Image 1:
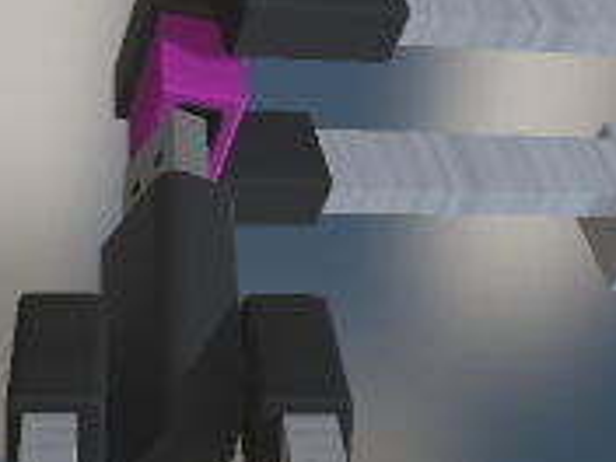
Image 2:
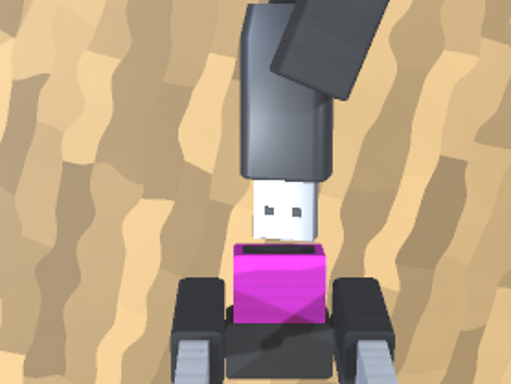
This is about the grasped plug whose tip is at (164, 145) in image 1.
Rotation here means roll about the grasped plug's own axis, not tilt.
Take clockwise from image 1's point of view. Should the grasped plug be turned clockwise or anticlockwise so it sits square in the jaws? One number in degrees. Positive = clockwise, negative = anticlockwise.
-26.9

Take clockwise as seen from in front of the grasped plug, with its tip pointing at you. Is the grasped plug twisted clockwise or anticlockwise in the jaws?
Anticlockwise

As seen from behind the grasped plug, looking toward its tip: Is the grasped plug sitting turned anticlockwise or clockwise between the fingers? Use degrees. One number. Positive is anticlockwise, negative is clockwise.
-26.9
